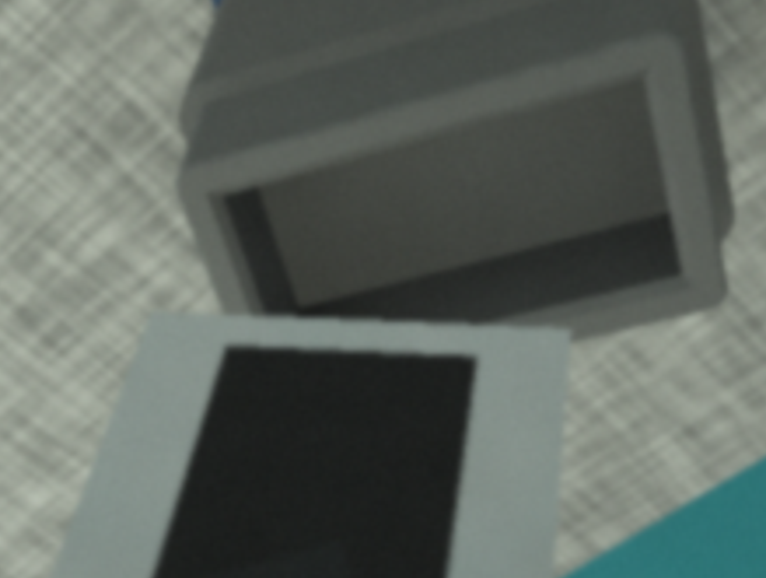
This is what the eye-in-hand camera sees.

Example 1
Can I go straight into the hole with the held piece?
No. Tilt the held piece's tail end 3 deg to the right and 4 deg toward the viewer, pivoting on its leading end. Twist it 16 deg anticlockwise, as seen from its tail end. Shift the held piece 7 mm to the right and 3 mm toward the viewer. Then push it straight in.

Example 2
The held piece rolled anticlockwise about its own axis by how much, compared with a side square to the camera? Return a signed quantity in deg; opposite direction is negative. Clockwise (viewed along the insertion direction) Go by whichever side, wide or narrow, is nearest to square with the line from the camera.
11

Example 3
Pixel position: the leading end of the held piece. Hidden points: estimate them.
[359, 390]

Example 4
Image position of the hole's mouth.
[452, 240]

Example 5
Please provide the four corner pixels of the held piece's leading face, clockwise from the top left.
[159, 314], [563, 331], [554, 464], [174, 444]

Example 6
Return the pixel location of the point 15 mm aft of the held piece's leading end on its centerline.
[336, 497]

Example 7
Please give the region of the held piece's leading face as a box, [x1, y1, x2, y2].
[159, 314, 563, 464]

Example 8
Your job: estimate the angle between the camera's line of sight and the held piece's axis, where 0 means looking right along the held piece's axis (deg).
34

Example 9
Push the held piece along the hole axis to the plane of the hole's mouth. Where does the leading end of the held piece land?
[377, 264]

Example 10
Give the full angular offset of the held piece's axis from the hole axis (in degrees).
5
